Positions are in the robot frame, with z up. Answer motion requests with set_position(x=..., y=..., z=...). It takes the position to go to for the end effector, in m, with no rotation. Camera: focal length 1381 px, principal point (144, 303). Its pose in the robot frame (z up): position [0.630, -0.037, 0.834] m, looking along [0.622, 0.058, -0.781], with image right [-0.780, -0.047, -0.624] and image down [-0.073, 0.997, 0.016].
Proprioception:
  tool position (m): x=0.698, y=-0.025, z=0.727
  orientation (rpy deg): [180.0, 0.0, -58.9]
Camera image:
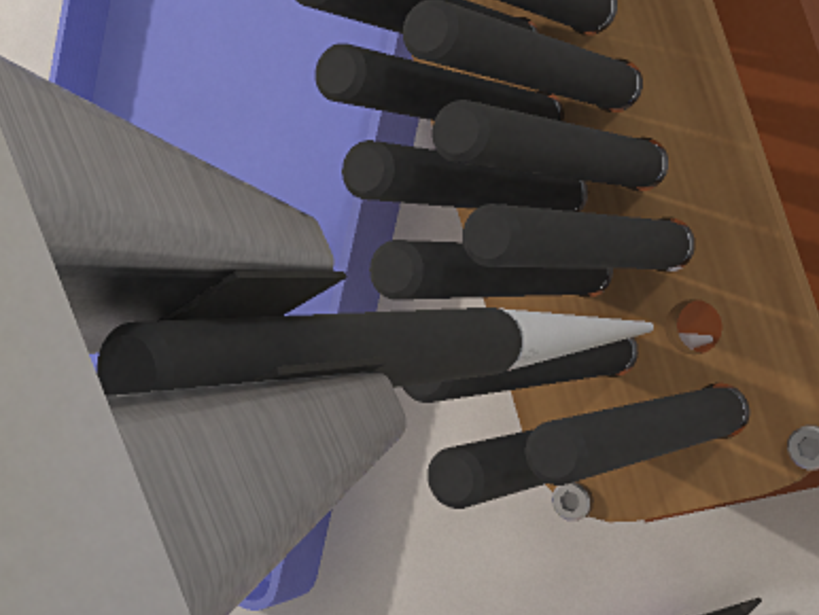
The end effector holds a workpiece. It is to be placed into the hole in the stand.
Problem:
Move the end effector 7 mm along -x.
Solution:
set_position(x=0.691, y=-0.025, z=0.727)
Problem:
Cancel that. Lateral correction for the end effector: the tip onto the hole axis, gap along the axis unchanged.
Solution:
set_position(x=0.699, y=-0.024, z=0.727)
